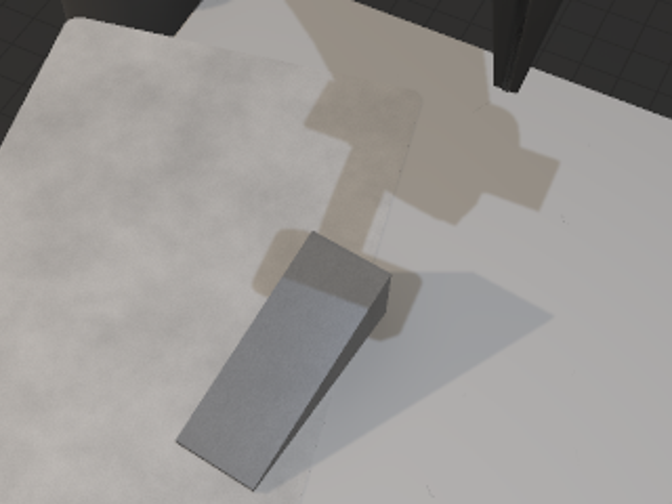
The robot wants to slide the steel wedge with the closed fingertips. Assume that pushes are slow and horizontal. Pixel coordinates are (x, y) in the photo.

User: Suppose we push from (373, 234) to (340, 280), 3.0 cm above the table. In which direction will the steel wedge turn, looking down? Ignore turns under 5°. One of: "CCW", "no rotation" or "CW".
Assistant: no rotation
